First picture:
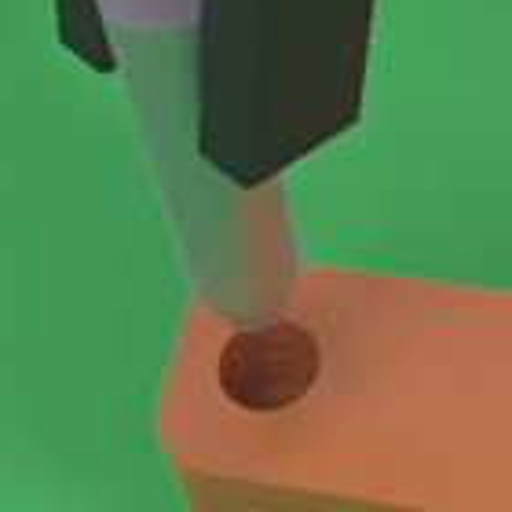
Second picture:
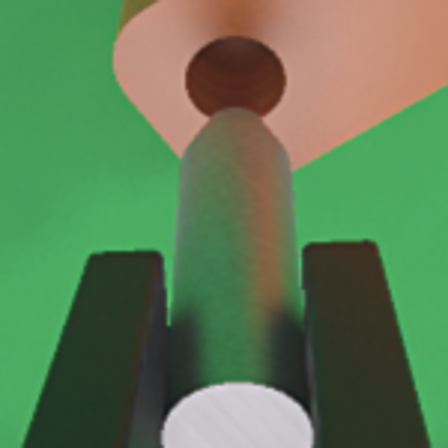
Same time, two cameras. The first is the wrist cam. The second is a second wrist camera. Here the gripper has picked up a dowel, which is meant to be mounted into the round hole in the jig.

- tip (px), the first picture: [252, 303]
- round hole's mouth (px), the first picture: [268, 364]
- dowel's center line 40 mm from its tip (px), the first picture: [181, 30]
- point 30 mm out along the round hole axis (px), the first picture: [225, 200]
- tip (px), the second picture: [235, 135]
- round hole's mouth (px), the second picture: [235, 81]
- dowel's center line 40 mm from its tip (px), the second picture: [237, 382]
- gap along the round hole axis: 12.4 mm
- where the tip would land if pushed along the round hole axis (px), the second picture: [235, 81]
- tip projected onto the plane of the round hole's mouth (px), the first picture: [268, 364]
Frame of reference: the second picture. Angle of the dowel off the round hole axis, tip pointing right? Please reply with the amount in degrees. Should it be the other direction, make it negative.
0
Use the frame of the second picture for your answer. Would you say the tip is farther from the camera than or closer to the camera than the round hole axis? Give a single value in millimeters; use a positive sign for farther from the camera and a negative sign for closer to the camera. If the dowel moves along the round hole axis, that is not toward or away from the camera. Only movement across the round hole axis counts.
0.0
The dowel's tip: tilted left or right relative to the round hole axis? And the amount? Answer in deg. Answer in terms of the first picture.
0 degrees
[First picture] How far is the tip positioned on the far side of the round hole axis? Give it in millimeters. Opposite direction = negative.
0.0
